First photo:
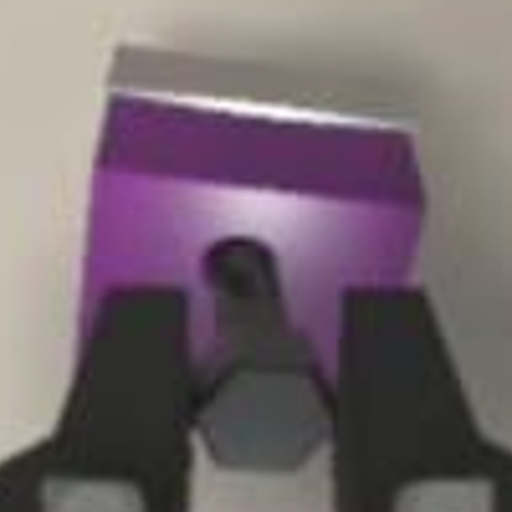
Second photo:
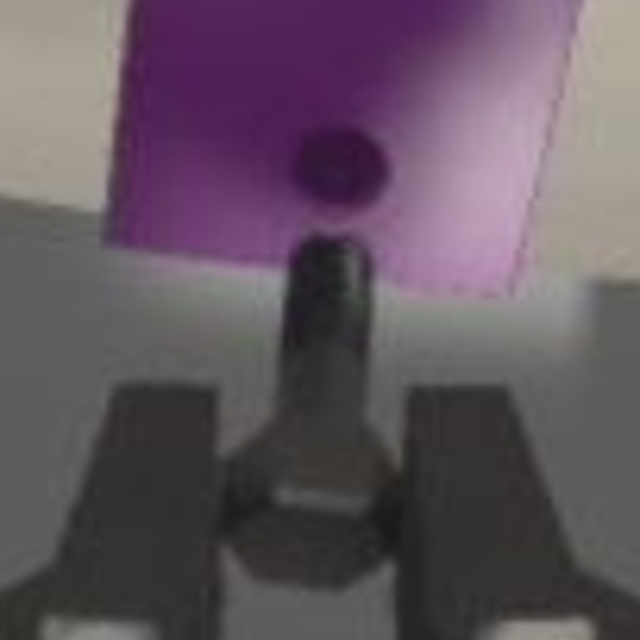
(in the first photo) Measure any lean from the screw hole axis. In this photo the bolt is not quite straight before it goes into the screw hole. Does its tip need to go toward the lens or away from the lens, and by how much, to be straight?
Toward the lens, 12°
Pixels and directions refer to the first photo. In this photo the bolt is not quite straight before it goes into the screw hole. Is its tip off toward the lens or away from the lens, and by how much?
Away from the lens, 12°
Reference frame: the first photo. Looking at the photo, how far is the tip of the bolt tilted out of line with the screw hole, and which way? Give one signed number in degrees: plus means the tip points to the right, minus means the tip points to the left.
-4°
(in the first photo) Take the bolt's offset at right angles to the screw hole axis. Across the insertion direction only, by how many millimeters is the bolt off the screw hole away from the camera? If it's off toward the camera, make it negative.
-5.0 mm
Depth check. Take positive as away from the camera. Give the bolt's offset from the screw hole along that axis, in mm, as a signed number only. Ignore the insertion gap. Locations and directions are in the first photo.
-5.0
